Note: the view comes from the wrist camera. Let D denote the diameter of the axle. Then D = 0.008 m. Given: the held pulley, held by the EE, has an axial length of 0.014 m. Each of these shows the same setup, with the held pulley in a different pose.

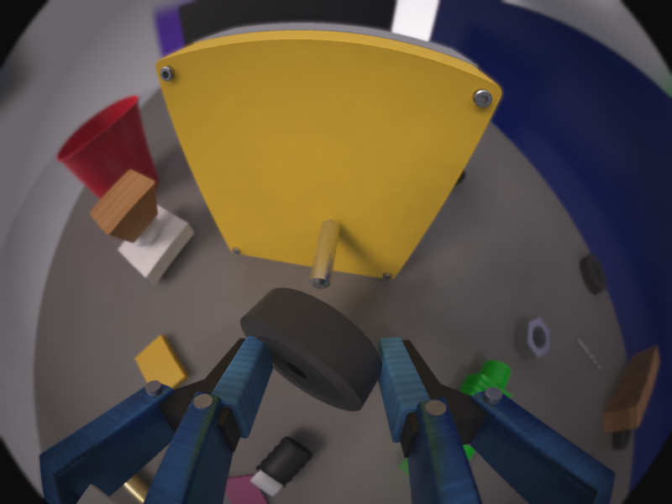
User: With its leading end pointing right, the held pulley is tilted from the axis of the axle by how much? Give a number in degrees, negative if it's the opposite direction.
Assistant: 26
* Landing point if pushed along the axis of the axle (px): (328, 288)
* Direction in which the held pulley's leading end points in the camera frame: [0.52, -0.54, 0.66]

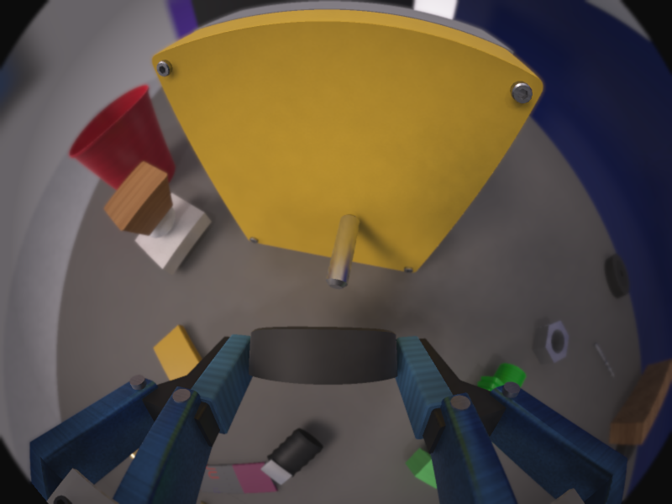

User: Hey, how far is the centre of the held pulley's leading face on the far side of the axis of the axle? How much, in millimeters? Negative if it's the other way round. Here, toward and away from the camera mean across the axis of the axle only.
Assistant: -1

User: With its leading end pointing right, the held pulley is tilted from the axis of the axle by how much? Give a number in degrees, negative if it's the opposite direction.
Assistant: -12
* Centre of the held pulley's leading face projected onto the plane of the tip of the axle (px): (334, 285)
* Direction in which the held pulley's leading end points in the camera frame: [0.00, -0.90, 0.43]

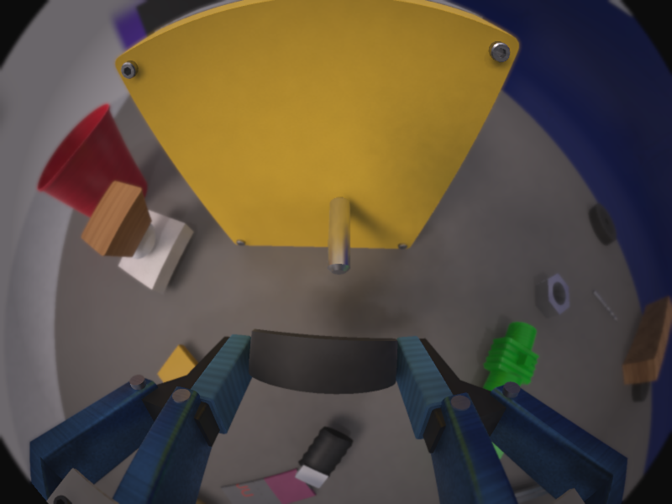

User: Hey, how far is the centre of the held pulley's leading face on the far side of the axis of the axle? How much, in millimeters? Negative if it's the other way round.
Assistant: 3

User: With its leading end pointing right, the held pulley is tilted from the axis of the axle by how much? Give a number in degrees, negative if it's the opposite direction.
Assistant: 2
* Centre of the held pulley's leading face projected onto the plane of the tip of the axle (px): (327, 274)
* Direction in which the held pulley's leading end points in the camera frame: [0.06, -0.93, 0.35]

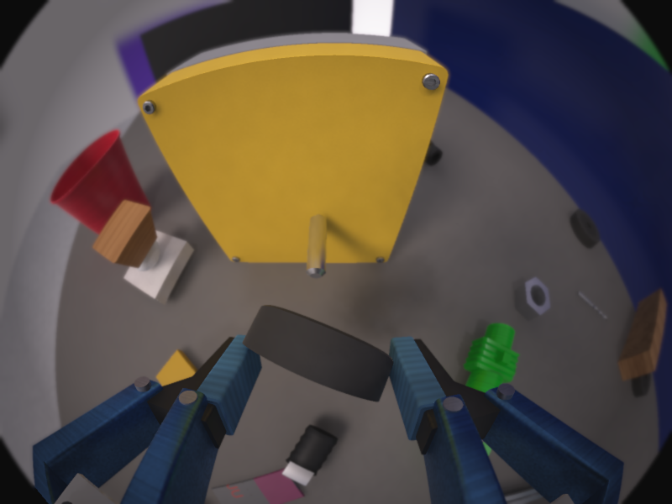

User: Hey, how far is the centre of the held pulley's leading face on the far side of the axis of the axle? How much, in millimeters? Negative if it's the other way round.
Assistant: -8

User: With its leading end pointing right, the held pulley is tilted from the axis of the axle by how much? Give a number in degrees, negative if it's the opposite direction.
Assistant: 22
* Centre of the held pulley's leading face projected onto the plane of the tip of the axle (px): (327, 267)
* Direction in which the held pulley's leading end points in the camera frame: [0.38, -0.81, 0.45]

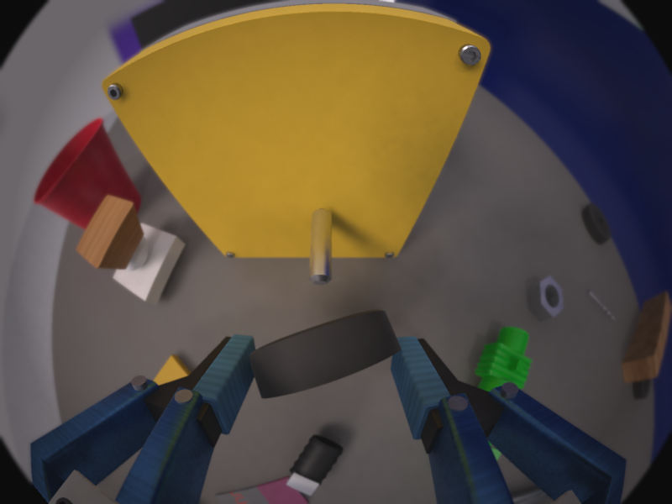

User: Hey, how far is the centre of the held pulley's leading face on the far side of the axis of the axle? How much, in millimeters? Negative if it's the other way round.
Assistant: 1

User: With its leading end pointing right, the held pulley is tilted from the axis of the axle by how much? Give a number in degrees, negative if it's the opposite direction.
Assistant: -20
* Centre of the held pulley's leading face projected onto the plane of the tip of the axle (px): (319, 284)
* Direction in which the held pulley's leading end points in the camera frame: [-0.35, -0.84, 0.41]
